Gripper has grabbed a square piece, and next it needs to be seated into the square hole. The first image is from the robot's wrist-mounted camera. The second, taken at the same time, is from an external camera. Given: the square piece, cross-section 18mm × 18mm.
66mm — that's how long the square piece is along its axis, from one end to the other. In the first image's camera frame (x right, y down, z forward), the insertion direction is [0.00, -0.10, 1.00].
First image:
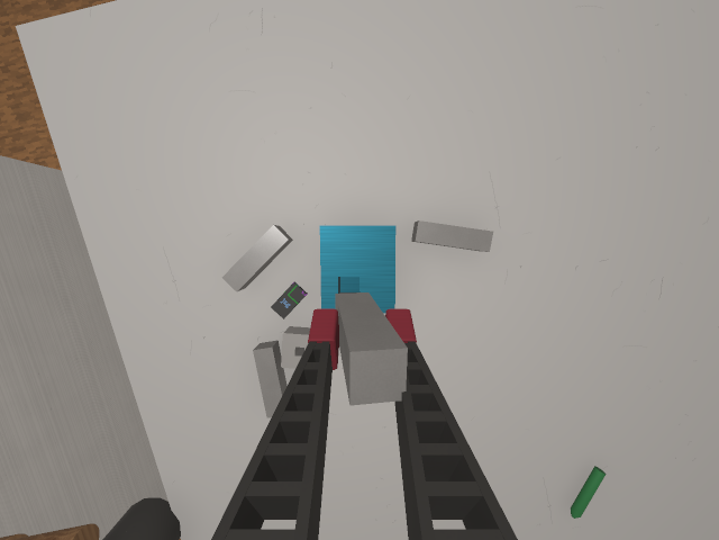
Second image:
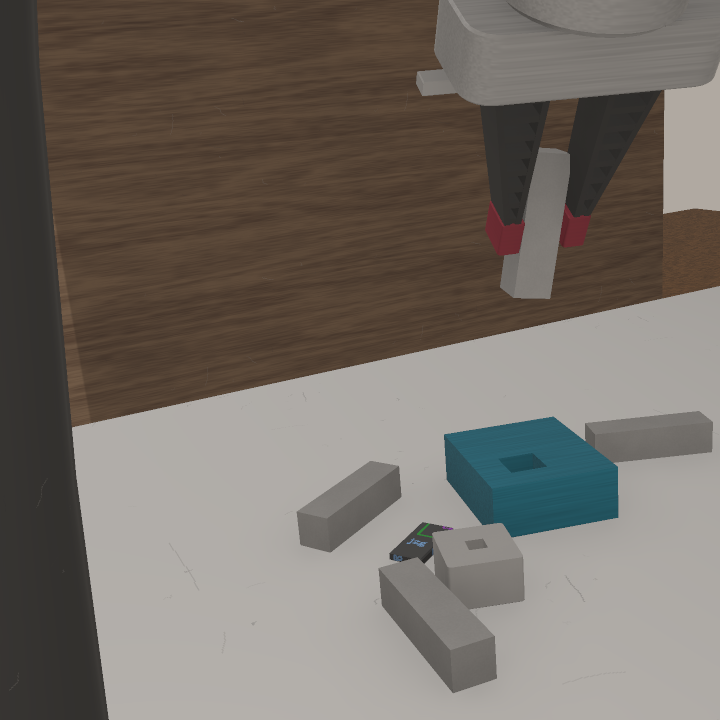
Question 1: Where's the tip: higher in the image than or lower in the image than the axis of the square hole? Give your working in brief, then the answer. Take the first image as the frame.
Tip at [352, 308], square hole at [348, 287]
Gap along the axis ≈ 84.9 mm
Pushed straight in, it lands at [354, 285]
Its miss has a component of 2.1 px up in the image
Scale that way ≈ 1.16 px/mm
Offset = 2.1 / 1.16 = 1.8 mm
Answer: Higher

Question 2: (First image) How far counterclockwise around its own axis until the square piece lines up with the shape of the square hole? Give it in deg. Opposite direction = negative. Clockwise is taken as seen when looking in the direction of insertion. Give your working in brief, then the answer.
Across its tip, its midline runs from [335, 309] to [368, 308]
Matched to the square hole, that would run from [335, 309] to [368, 308]
So it's rolled about 0°
Answer: 0

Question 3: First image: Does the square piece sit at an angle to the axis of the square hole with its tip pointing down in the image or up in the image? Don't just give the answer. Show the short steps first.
Tip at [352, 308]
50 mm back along its center line: [369, 352]
If it were straight, that would be at [348, 341]
The difference has a component of 11.5 px down in the image
At about 2.65 px/mm, that's 11.5 / 2.65 = 4.3 mm
Its tail end leans asin(4.3 / 50) = 5° that way, so its tip points up in the image
Answer: Up

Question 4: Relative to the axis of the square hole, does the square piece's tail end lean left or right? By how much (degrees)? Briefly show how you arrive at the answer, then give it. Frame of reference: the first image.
Tip at [352, 308]
50 mm back along its center line: [369, 352]
If it were straight, that would be at [348, 341]
The difference has a component of 20.6 px right
At about 2.73 px/mm, that's 20.6 / 2.73 = 7.5 mm
Its tail end leans asin(7.5 / 50) = 9° that way, so its tip points left
Answer: Right, 9 degrees
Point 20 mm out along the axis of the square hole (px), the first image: [347, 291]
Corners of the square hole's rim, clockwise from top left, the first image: [338, 276], [359, 276], [359, 297], [338, 298]
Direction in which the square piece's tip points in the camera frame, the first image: [-0.15, -0.18, 0.97]
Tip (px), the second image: [524, 292]
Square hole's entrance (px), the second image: [522, 462]
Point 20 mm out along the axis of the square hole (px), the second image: [520, 424]
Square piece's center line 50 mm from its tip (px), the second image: [540, 186]
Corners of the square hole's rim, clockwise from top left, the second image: [497, 458], [532, 453], [547, 466], [511, 472]
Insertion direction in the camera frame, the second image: [0.08, 0.95, 0.29]
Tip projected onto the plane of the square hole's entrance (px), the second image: [530, 459]

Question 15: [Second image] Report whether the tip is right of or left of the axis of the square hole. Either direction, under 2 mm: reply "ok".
Right

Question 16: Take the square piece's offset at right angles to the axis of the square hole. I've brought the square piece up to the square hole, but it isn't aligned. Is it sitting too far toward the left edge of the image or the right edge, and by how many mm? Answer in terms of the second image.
The right edge, 4.0 mm
